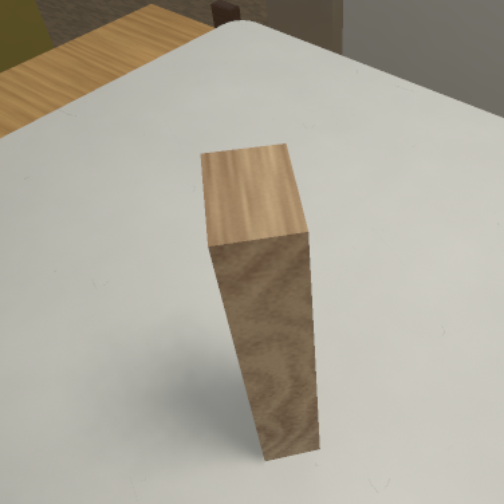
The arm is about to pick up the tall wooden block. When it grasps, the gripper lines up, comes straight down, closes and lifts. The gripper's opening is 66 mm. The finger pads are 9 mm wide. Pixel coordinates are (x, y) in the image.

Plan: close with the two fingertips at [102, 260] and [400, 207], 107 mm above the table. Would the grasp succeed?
Yes
